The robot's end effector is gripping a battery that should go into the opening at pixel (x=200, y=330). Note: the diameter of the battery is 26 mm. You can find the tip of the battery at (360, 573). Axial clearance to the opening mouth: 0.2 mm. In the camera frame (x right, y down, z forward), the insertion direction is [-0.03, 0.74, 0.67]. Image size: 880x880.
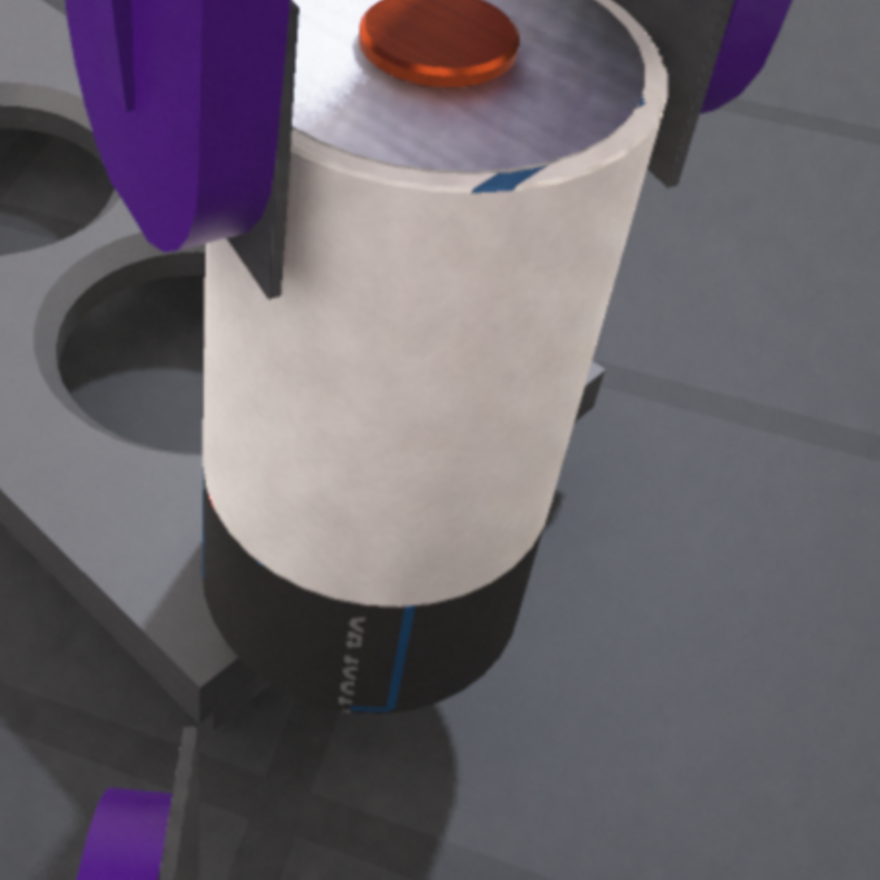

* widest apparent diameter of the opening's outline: 290 px
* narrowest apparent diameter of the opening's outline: 200 px
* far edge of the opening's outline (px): (213, 237)
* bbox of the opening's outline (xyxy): [54, 237, 344, 438]
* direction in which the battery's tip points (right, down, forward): [-0.03, 0.74, 0.68]
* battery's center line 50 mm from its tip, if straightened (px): (441, 45)
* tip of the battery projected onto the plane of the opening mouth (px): (360, 575)
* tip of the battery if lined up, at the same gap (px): (200, 328)

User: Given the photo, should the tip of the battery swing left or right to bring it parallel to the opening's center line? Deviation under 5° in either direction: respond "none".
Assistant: none

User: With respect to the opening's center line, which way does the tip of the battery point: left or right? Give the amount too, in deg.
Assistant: 0°

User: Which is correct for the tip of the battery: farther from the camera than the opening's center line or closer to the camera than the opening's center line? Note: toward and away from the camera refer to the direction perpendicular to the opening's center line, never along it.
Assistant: closer
